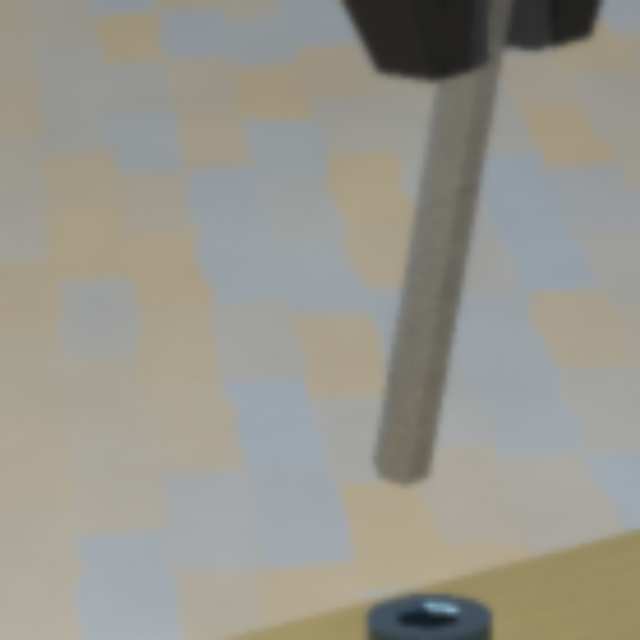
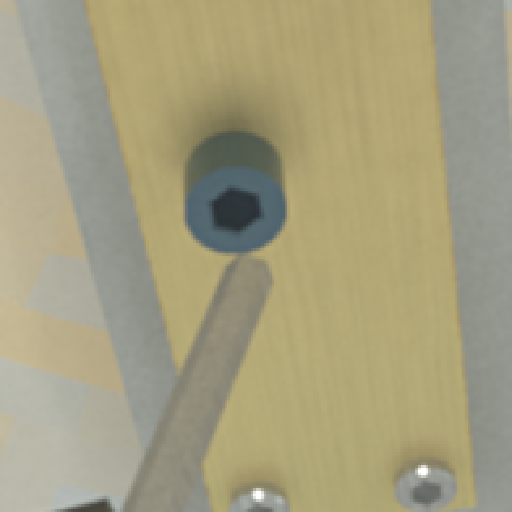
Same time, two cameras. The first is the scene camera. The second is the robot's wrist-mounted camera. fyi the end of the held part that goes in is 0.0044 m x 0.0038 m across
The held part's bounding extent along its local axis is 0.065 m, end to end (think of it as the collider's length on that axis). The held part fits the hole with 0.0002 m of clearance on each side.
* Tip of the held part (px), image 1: [400, 472]
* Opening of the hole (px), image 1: [428, 616]
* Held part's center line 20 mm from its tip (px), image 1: [439, 243]
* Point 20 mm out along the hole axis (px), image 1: [419, 363]
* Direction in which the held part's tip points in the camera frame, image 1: [-0.09, 0.88, 0.46]
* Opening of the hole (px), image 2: [235, 212]
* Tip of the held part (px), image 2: [250, 271]
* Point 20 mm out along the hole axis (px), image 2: [241, 346]
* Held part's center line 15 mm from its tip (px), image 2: [203, 386]
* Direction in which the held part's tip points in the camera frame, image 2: [0.31, -0.70, 0.64]
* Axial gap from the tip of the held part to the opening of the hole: 11.4 mm
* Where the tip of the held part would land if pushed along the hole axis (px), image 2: [246, 198]
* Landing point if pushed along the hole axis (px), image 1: [405, 615]
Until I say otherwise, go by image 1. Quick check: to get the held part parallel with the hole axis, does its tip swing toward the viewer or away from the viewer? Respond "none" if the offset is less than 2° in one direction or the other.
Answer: Toward
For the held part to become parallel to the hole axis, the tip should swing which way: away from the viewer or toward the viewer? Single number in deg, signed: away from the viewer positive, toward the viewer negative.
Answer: -14
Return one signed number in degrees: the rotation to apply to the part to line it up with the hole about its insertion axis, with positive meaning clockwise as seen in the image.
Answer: 7
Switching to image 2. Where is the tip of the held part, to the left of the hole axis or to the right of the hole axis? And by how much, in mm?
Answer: 1.1 mm right
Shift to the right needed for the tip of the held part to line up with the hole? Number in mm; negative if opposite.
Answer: -1.1
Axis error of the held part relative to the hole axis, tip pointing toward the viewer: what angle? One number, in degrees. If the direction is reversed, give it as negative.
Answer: +3
